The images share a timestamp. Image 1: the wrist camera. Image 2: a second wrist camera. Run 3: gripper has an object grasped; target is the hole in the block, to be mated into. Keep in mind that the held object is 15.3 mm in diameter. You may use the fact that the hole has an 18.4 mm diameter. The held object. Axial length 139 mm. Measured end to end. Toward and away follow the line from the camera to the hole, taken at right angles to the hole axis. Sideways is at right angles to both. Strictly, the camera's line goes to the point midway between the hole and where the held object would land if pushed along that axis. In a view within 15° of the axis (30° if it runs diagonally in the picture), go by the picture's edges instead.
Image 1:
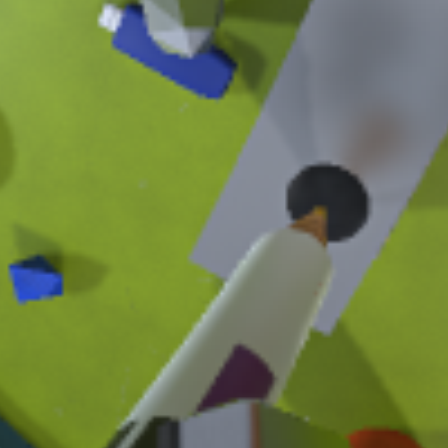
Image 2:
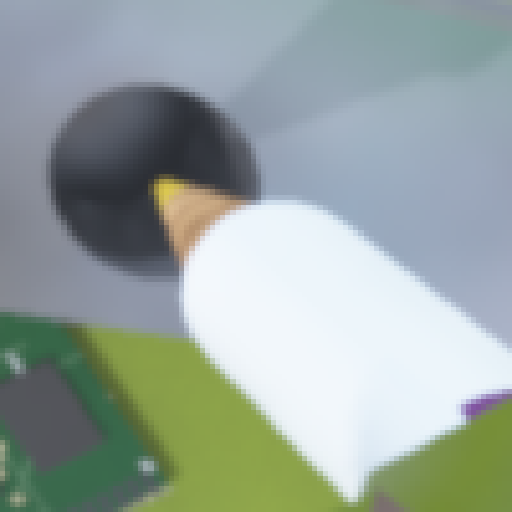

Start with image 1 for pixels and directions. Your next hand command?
Tilt the object's rear end 2 degrees left and 8 degrees farther from the camera, pivoting on its leading end. Then push it straight in.
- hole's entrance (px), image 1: (327, 203)
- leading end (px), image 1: (320, 211)
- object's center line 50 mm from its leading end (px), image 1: (268, 305)
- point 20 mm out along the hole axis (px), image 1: (299, 242)
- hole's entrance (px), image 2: (157, 183)
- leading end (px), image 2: (164, 189)
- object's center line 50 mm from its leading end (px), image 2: (354, 358)
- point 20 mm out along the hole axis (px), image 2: (192, 223)
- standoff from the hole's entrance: 4 mm
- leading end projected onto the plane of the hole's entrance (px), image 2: (157, 181)
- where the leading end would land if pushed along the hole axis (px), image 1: (326, 203)

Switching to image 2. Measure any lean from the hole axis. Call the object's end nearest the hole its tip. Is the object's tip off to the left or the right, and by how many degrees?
The left, 6°

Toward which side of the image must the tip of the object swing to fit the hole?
Right
